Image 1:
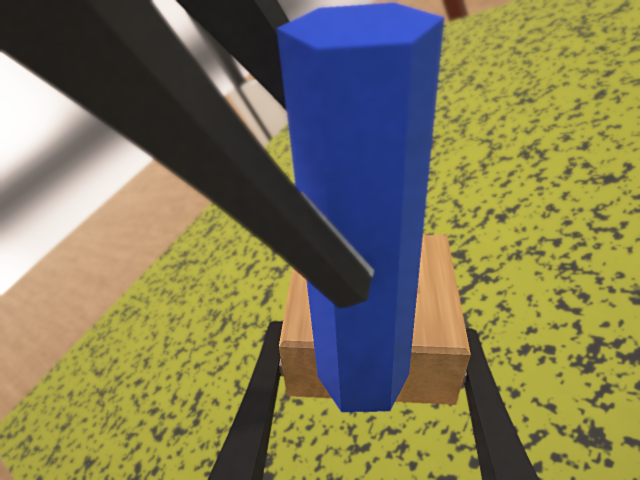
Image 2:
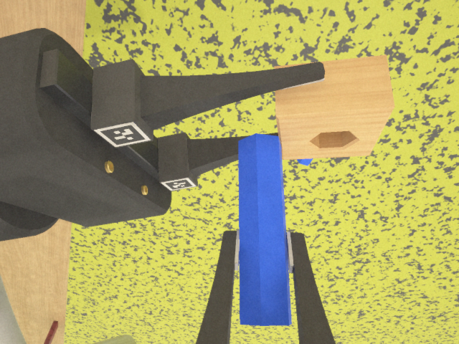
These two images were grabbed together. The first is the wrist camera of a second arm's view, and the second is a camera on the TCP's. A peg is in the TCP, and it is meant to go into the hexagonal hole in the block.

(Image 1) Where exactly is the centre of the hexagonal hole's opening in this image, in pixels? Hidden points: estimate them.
[382, 277]

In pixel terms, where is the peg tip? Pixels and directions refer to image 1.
[363, 375]

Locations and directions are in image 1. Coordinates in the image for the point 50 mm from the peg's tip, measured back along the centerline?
[361, 178]

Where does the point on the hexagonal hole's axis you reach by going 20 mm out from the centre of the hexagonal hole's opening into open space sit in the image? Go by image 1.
[386, 218]

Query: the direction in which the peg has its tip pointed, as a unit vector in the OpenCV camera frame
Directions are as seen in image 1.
[0.07, 0.77, 0.64]

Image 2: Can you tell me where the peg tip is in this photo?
[260, 143]

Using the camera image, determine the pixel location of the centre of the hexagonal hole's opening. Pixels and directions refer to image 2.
[332, 141]

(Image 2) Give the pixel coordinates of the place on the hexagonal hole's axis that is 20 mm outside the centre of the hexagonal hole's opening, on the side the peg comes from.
[336, 186]

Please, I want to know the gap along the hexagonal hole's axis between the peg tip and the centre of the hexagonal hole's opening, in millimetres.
1.1 mm

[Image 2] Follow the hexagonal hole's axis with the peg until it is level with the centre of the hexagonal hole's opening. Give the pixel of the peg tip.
[260, 141]

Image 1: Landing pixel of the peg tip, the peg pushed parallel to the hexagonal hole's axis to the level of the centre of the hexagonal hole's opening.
[363, 378]

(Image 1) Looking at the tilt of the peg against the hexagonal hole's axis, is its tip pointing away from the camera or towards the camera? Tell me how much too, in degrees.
Towards, 1°

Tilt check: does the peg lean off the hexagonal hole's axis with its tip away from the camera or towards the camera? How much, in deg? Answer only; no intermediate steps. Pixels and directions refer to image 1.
Towards, 1°

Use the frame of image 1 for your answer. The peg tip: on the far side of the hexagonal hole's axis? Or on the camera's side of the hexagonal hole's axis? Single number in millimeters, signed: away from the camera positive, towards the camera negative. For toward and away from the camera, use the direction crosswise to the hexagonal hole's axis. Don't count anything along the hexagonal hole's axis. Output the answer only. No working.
-31.1

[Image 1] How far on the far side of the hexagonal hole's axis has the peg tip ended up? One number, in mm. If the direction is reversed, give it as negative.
-31.1

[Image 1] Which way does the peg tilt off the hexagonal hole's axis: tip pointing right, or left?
Right

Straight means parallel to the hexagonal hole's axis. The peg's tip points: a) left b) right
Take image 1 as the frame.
b
